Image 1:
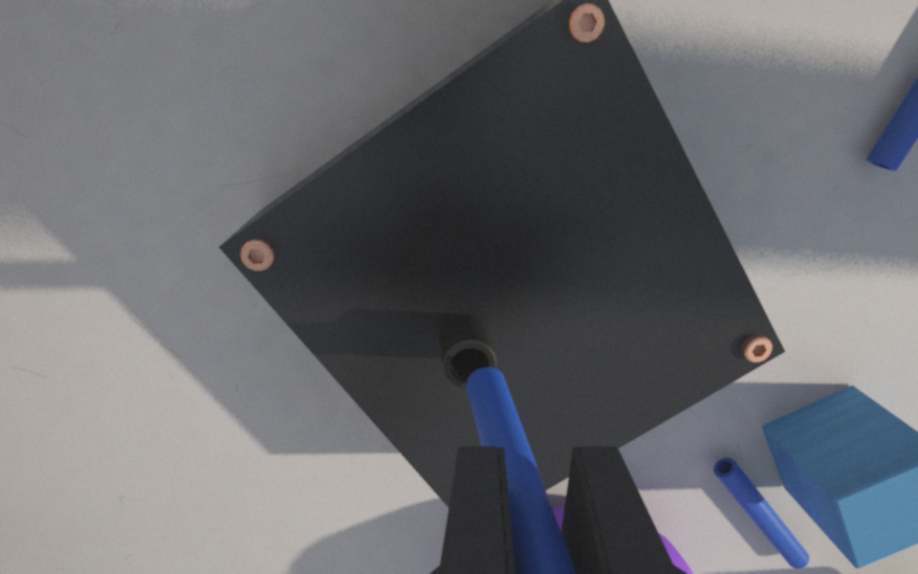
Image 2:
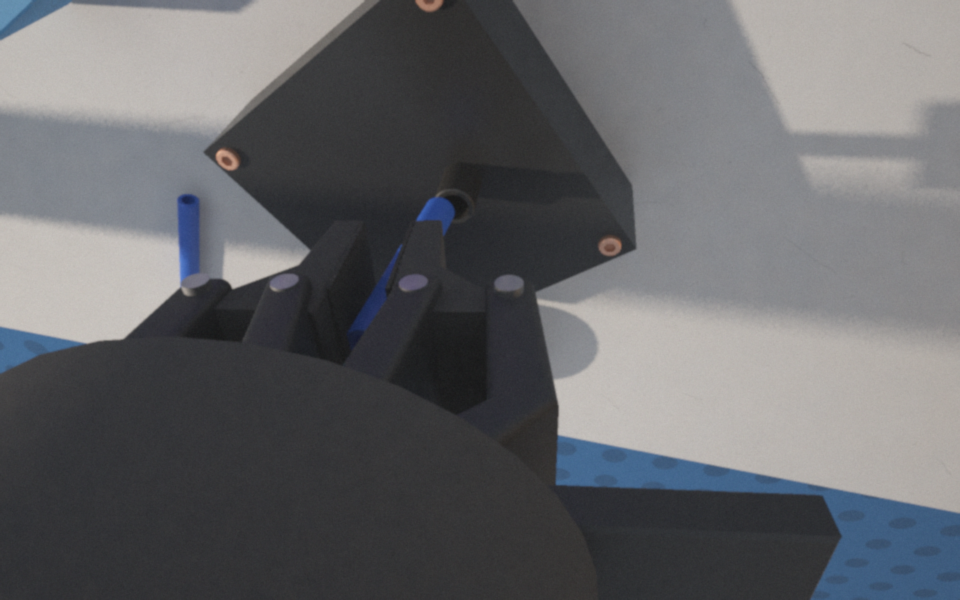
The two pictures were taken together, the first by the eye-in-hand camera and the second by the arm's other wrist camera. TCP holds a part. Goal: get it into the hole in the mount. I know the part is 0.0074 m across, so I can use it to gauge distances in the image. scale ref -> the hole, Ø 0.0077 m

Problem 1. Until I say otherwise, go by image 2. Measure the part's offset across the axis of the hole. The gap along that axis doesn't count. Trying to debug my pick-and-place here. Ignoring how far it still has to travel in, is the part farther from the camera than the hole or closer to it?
Closer
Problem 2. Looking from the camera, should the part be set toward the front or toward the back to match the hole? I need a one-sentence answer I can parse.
It should be set toward the back.
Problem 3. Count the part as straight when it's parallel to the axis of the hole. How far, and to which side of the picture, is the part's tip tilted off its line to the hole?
6.2° to the right
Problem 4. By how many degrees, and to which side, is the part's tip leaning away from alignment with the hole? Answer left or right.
6.2 degrees, right
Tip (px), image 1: (485, 383)
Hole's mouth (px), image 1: (469, 365)
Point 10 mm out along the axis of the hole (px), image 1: (474, 392)
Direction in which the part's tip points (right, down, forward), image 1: [-0.15, -0.45, 0.88]
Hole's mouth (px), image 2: (453, 207)
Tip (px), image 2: (440, 210)
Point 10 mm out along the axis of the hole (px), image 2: (446, 231)
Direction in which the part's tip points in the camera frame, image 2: [0.22, -0.60, 0.77]
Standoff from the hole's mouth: 4.0 mm
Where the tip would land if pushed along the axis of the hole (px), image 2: (443, 201)
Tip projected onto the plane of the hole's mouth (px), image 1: (483, 373)
